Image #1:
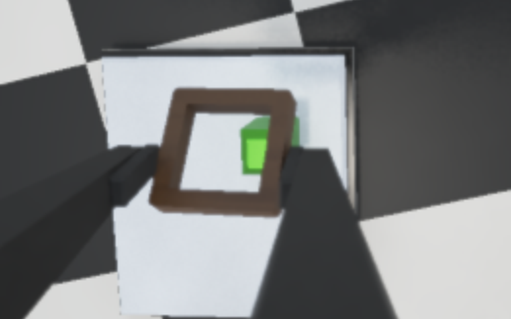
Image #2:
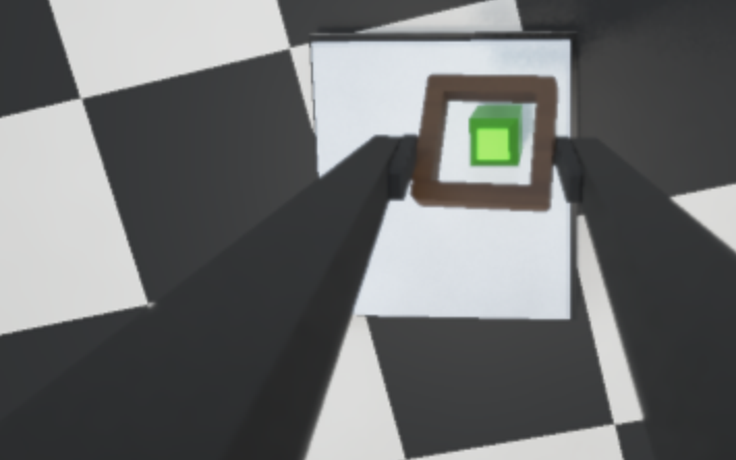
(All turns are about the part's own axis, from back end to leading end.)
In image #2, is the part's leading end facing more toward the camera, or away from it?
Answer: Away
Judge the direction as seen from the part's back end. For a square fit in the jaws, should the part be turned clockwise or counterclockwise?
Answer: Counterclockwise
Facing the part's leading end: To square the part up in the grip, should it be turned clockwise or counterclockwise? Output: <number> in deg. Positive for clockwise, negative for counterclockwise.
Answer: 5
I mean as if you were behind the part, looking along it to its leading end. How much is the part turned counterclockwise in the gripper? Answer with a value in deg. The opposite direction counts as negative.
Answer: -5
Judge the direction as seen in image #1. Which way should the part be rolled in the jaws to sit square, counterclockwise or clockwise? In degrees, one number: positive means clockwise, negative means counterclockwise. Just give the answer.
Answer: -5
